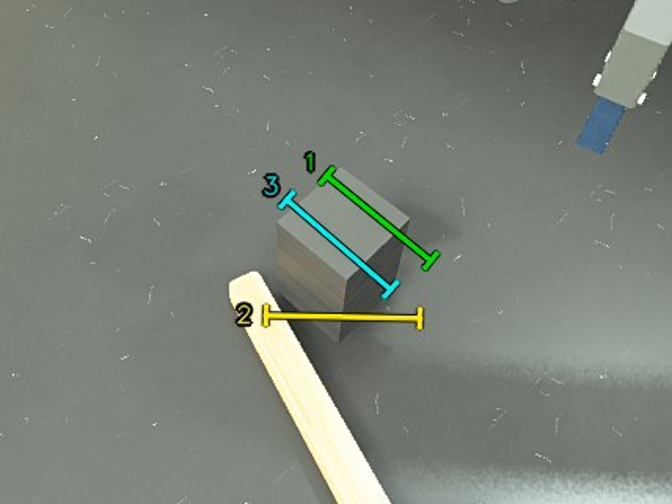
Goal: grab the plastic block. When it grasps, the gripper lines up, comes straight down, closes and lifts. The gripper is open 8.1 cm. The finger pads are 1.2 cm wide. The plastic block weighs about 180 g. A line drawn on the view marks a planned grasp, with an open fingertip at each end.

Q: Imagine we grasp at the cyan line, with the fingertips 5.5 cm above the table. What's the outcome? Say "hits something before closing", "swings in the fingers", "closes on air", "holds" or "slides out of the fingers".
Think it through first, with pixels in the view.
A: Open fingertips: [286, 199] and [390, 289]
Way in: clear.
The fingers overlap it by 2.3 cm from their tips.
Width at the pads: 4.9 cm
Once gripped, the pads press on it head-on.
Weight: about 180 g
Center of mass: [339, 257], 0.2 cm horizontally from the middle of where it's gripped
The pads can hold that.
Answer: holds
